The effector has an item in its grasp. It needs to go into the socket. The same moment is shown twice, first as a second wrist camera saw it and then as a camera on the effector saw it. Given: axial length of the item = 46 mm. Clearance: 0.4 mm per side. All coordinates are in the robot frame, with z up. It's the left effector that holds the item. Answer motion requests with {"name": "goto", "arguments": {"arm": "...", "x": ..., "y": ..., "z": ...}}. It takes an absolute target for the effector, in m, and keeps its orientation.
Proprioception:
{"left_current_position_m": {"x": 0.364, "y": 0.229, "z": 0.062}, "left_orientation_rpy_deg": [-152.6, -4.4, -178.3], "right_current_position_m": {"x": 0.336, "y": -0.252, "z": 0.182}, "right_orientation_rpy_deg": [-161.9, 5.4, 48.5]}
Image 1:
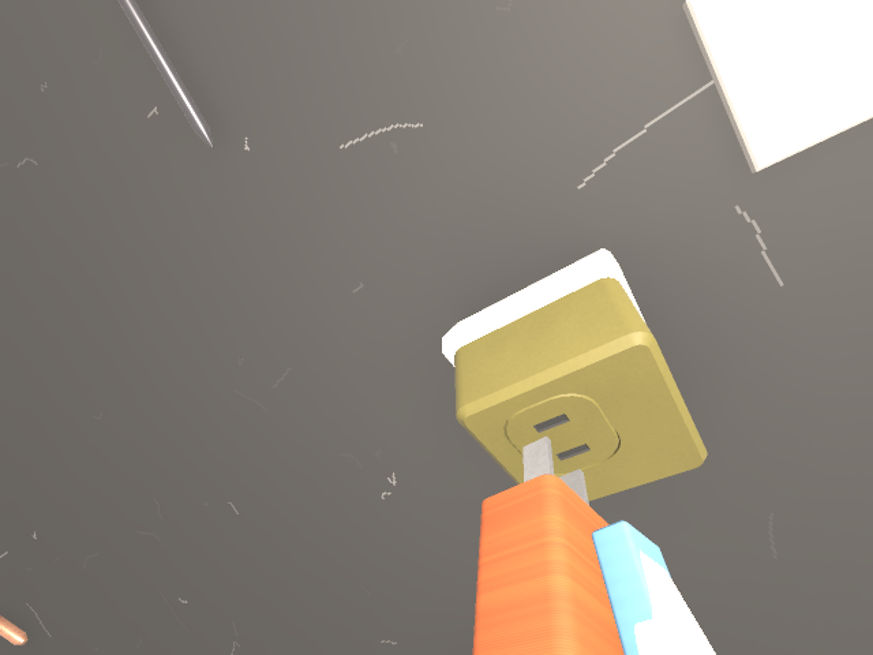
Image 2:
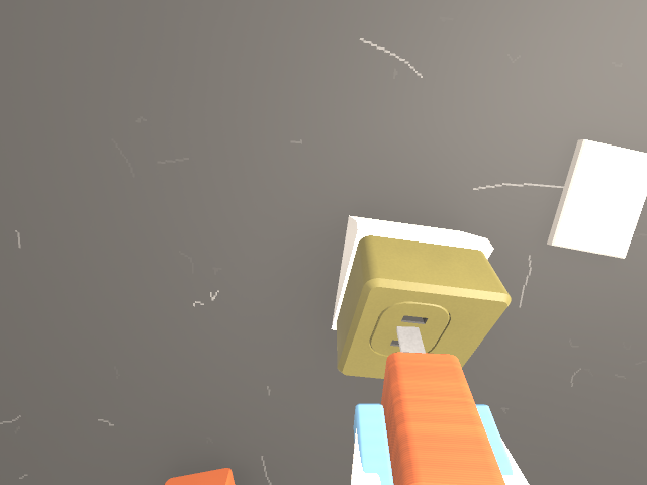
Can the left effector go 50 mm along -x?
{"name": "goto", "arguments": {"arm": "left", "x": 0.314, "y": 0.229, "z": 0.062}}
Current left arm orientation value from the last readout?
[-152.6, -4.4, -178.3]
